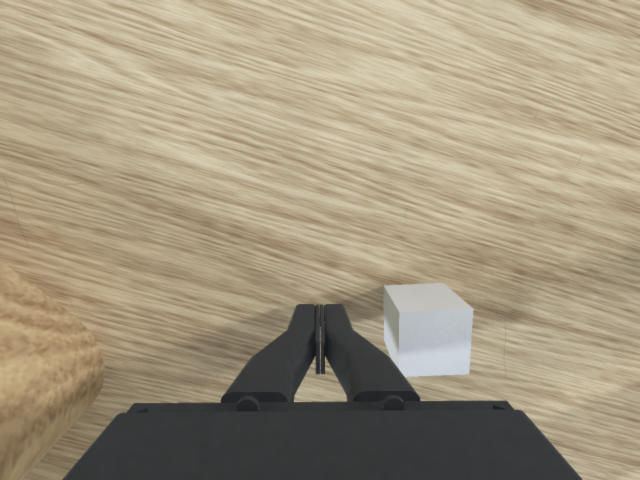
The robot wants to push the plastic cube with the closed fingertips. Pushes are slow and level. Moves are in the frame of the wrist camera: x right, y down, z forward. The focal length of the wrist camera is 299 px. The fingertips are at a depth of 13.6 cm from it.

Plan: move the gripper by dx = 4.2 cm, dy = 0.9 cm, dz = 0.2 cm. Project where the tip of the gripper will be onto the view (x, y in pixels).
[411, 335]

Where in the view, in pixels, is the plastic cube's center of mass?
[422, 326]

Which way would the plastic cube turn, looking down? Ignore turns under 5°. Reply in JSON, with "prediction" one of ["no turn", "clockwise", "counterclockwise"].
{"prediction": "counterclockwise"}
